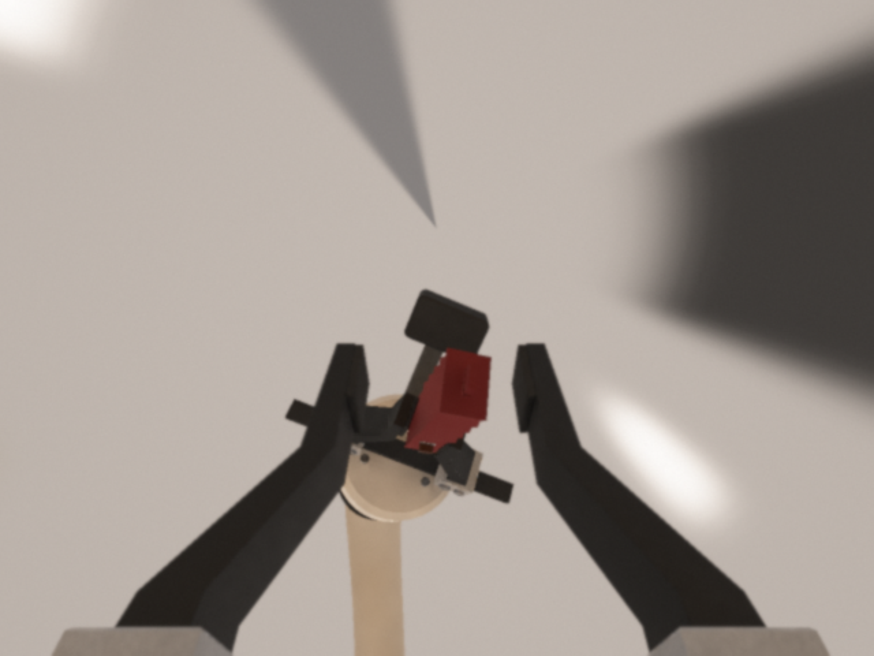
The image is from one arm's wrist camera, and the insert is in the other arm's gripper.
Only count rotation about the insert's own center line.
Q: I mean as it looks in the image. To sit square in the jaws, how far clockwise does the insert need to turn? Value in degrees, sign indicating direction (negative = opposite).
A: 11
